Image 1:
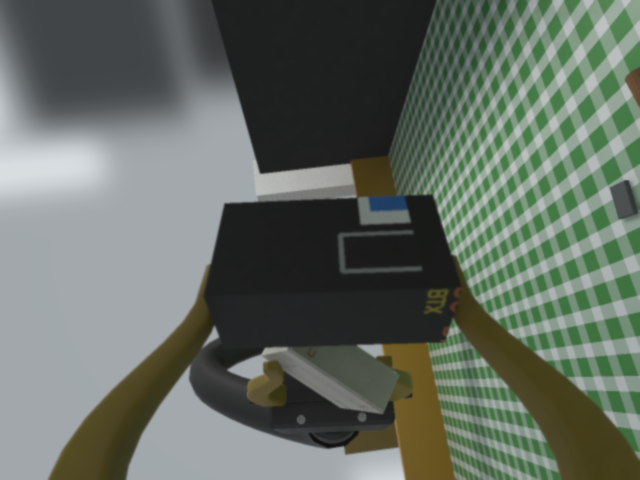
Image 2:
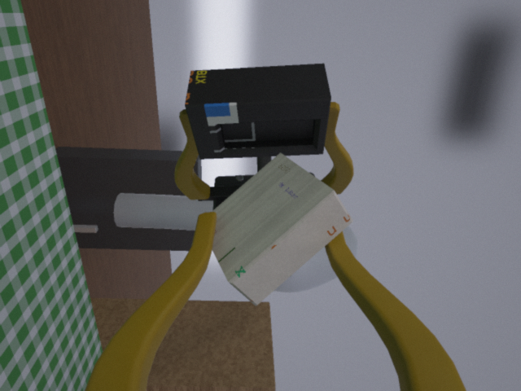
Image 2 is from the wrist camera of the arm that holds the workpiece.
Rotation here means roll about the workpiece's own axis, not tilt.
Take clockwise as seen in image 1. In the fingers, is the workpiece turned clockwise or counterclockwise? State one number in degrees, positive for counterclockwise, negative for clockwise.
-33
